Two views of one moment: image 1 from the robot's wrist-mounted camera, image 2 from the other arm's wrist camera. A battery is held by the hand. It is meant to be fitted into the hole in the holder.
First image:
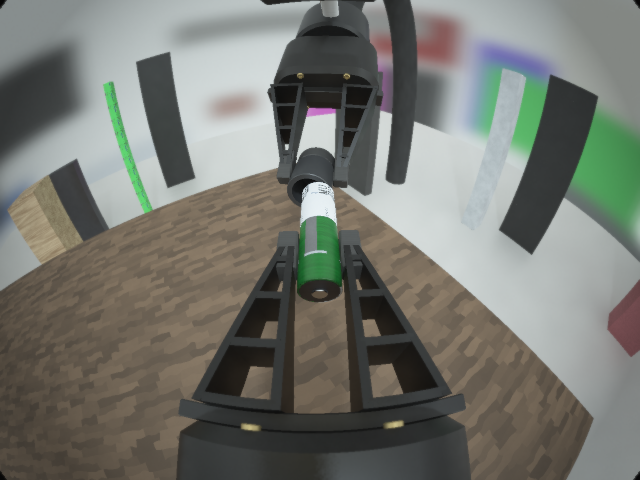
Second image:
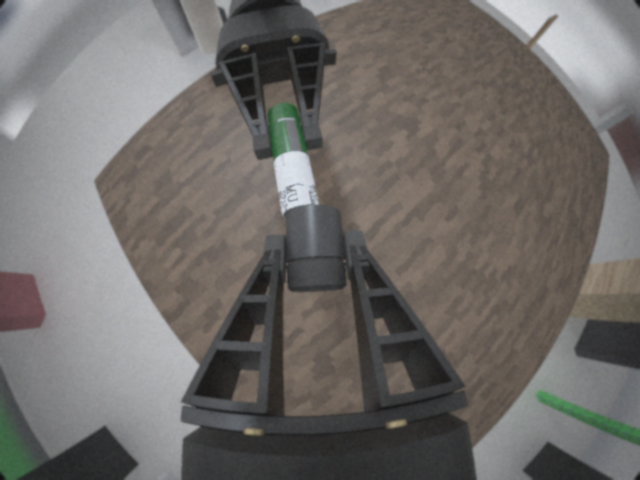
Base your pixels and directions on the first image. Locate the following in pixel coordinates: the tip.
(318, 194)

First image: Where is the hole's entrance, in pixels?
(308, 192)

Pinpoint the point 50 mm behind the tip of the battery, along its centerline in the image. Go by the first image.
(319, 262)

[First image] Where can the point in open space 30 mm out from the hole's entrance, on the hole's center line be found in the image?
(298, 228)

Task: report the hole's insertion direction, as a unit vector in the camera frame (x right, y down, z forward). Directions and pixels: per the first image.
[0.13, -0.73, 0.67]

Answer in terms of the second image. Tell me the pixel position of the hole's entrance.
(313, 214)

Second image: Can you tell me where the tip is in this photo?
(301, 212)

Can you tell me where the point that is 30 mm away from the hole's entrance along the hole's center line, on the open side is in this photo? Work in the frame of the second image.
(310, 161)

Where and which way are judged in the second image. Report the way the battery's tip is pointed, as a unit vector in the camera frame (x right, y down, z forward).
[0.20, 0.96, -0.21]

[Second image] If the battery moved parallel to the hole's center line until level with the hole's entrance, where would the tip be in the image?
(301, 215)

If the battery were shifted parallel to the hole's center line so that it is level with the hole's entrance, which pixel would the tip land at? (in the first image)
(318, 193)

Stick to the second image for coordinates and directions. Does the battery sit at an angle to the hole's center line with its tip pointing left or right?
Right

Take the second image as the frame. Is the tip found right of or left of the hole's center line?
Left

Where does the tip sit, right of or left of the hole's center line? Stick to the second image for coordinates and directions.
Left
